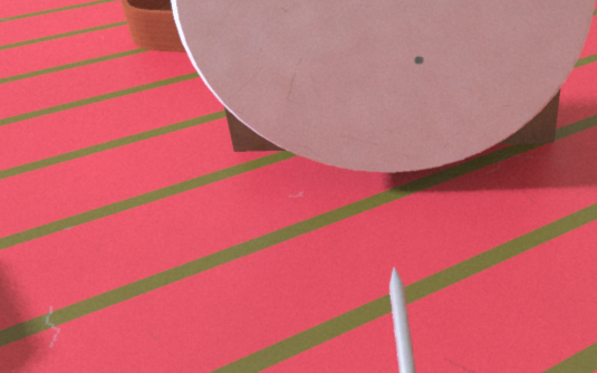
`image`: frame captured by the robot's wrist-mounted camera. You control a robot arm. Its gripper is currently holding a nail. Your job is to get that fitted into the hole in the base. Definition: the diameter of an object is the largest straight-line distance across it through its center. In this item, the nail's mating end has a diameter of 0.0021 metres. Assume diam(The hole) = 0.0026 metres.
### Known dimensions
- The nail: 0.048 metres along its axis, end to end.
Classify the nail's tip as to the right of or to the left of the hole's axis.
left
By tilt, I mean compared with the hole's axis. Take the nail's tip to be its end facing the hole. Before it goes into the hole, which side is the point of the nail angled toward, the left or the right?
It's angled toward the left.
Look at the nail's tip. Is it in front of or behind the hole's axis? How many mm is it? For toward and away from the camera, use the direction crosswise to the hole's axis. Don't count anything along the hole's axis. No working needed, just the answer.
in front, 6.2 mm
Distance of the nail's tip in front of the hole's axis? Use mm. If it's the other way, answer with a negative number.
6.2
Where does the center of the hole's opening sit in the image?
[419, 60]
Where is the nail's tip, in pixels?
[394, 268]
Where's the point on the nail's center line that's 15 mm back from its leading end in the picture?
[406, 363]
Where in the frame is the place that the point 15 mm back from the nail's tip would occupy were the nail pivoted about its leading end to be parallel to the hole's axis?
[393, 364]
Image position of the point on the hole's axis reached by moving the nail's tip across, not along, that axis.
[431, 293]
